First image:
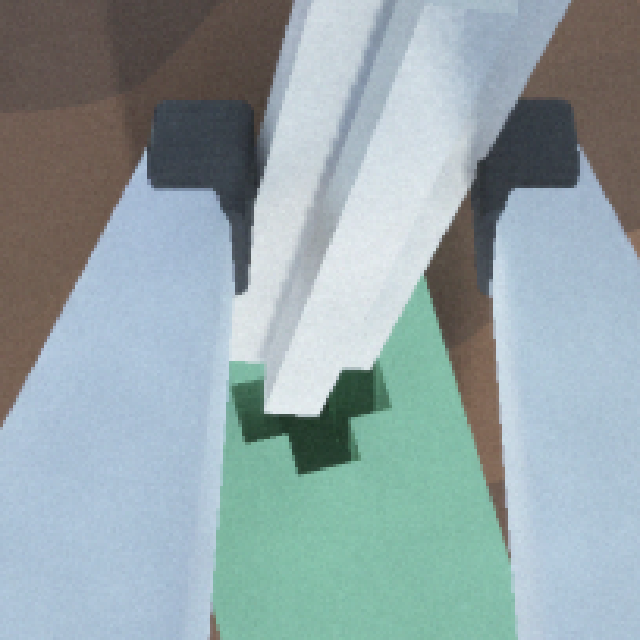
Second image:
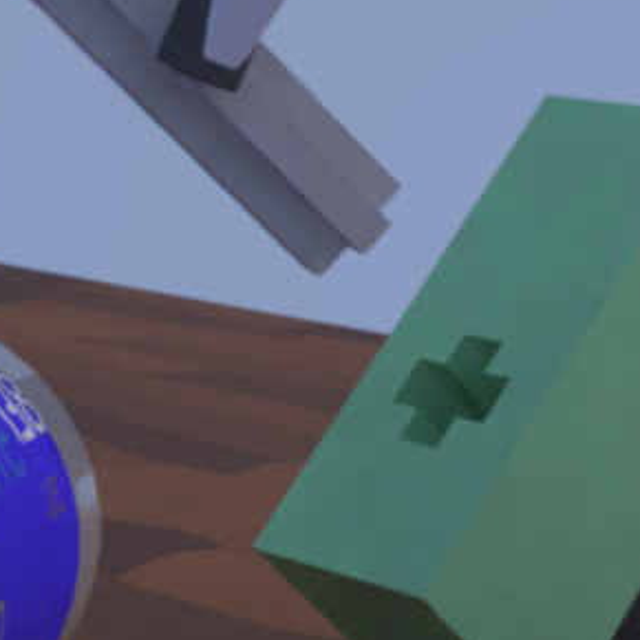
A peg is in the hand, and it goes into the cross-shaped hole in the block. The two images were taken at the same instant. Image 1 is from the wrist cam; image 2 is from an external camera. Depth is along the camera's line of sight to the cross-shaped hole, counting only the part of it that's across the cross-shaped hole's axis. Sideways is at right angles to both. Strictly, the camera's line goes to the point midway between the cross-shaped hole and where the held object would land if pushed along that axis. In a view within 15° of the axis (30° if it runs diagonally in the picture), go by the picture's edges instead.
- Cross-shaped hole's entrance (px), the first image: (310, 396)
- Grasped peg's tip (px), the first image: (292, 339)
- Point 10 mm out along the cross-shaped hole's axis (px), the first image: (308, 373)
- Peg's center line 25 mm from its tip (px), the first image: (326, 252)
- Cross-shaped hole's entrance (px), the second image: (450, 390)
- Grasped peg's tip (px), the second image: (353, 227)
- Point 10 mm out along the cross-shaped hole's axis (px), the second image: (419, 355)
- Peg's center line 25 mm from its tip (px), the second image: (248, 121)
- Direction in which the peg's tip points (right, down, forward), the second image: [0.59, 0.63, 0.51]
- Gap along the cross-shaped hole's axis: 38 mm
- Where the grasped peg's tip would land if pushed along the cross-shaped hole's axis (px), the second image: (475, 368)
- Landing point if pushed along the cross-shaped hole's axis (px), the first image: (303, 432)

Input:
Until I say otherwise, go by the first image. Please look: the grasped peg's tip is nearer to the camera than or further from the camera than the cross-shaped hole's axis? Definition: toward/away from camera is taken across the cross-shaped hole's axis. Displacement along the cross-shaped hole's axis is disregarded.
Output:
Nearer

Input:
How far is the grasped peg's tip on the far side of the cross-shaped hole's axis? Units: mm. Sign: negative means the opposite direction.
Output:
-5

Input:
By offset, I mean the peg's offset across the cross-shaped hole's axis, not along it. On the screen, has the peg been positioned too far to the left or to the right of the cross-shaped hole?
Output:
It has been positioned too far to the left.

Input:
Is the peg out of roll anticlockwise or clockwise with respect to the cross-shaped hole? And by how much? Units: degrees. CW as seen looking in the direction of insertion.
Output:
Clockwise, 15°

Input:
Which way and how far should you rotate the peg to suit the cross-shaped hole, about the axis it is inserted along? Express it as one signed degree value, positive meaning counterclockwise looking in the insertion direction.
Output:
+15°

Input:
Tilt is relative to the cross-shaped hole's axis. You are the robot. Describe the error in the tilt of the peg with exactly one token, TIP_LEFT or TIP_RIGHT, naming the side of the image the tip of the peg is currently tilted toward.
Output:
TIP_LEFT

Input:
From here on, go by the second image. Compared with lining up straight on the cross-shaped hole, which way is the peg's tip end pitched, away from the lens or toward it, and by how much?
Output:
Toward the lens, 10°

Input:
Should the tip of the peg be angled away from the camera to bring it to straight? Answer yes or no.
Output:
yes

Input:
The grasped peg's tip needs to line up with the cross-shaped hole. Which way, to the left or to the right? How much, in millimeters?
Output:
Left, 6 mm
